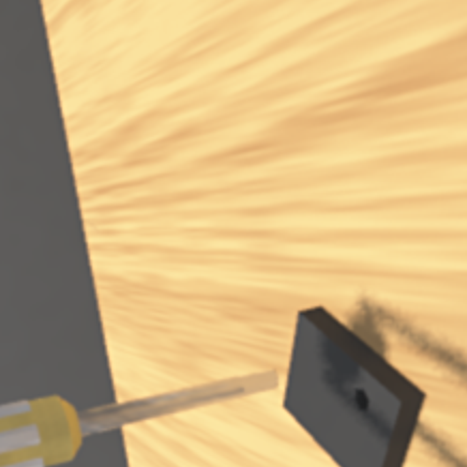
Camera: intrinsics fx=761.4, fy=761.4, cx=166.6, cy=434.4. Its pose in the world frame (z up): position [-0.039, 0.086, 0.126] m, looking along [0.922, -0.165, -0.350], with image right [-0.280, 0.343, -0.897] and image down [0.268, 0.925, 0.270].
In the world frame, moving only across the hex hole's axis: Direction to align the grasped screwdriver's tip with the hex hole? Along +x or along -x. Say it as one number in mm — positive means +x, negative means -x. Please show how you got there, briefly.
Move down in the image ≈ 11.5 mm, along [0.18, 0.98, 0.00]
Move farther from the camera ≈ -0.6 mm, along [0.98, -0.18, 0.00]
x: 11.5 × 0.18 + -0.6 × 0.98 = 1.5 mm
Answer: +1.5
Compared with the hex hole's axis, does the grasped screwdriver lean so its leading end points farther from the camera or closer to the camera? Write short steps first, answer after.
If it were straight, the grasped screwdriver would be seen about 61° from end-on
It's seen about 63° from end-on
Its tail end leans 63 - 61 = 2° farther from the camera, so its leading end points closer to the camera
Answer: Closer
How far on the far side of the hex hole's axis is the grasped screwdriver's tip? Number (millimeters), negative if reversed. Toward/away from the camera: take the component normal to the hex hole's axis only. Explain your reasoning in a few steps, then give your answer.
Leading end at (274, 378), hex hole at (360, 399)
Gap along the axis ≈ 22.3 mm
Pushed straight in, it lands at (346, 357)
Its miss has a component of 1.4 px farther from the camera
Scale that way ≈ 2.25 px/mm
Offset = 1.4 / 2.25 = 0.6 mm
Answer: +0.6
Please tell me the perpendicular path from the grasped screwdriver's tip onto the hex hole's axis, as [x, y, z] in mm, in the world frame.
[1.4, 11.4, 0.0]
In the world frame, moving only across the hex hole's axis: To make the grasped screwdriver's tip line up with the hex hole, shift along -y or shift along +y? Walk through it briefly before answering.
Move down in the image ≈ 11.5 mm, along [0.18, 0.98, 0.00]
Move farther from the camera ≈ -0.6 mm, along [0.98, -0.18, 0.00]
y: 11.5 × 0.98 + -0.6 × -0.18 = 11.4 mm
Answer: +y
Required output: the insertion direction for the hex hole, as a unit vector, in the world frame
[0.00, 0.00, -1.00]
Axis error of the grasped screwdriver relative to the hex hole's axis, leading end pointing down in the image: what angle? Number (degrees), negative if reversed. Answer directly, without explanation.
+3
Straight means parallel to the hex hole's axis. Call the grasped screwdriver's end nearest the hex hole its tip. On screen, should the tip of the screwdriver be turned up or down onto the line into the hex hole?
up
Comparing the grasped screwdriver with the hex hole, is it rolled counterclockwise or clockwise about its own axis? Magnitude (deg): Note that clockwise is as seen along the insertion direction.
Can't tell exactly from this view: probably between 15° clockwise and 25° counterclockwise. A closer look or another angle would help.
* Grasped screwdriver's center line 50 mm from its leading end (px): (84, 422)
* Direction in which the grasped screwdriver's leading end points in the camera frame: [0.92, -0.23, 0.31]
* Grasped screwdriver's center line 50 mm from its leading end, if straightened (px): (89, 431)
